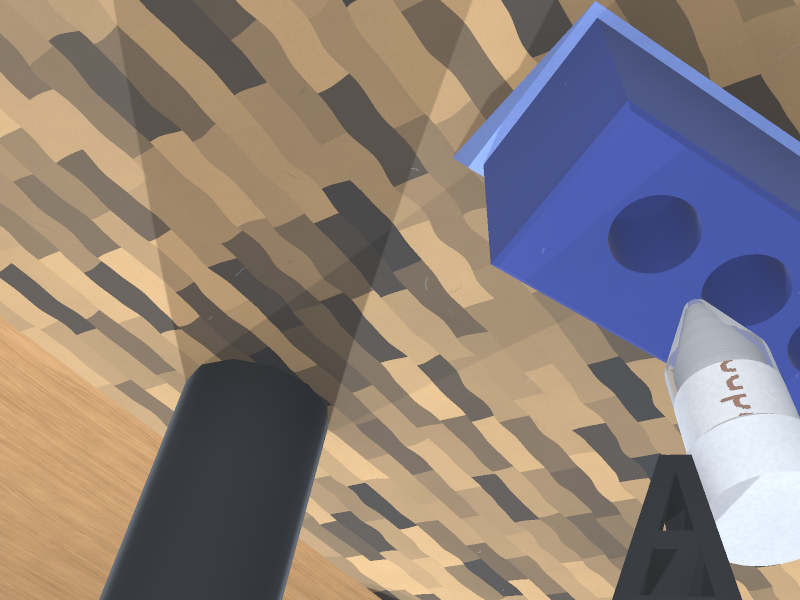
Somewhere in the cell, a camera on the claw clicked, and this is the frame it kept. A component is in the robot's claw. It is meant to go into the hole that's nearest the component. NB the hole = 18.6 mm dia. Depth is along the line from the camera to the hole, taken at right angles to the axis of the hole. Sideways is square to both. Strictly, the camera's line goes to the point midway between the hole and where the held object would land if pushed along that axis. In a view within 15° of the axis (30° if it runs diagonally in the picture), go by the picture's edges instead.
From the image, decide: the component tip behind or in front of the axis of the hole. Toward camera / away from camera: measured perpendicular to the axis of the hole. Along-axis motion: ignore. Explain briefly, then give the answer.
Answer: Tip at [695, 308], hole at [654, 235]
Gap along the axis ≈ 19.8 mm
Pushed straight in, it lands at [675, 250]
Its miss has a component of 21.2 px away from the viewer
Scale that way ≈ 4.09 px/mm
Offset = 21.2 / 4.09 = 5.2 mm
Answer: Behind
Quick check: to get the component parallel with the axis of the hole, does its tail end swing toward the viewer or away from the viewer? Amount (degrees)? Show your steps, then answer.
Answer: If it were straight, the component would be seen about 39° from end-on
It's seen about 42° from end-on
Its tail end leans 42 - 39 = 3° away from the viewer, so its tip points toward the viewer
Answer: Toward, 3 degrees
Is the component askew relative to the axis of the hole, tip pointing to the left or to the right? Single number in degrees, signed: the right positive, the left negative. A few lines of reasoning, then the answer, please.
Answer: Tip at [695, 308]
30 mm back along its center line: [738, 425]
If it were straight, that would be at [736, 418]
The difference has a component of 0.4 px to the right
At about 6.47 px/mm, that's 0.4 / 6.47 = 0.1 mm
Its tail end leans asin(0.1 / 30) = 0° that way
Answer: 0
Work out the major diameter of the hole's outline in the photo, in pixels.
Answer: 96 px
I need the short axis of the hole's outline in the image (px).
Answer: 76 px
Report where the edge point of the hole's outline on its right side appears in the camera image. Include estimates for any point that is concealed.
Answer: [700, 219]
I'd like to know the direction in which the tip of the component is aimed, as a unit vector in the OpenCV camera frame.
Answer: [0.01, -0.62, 0.78]
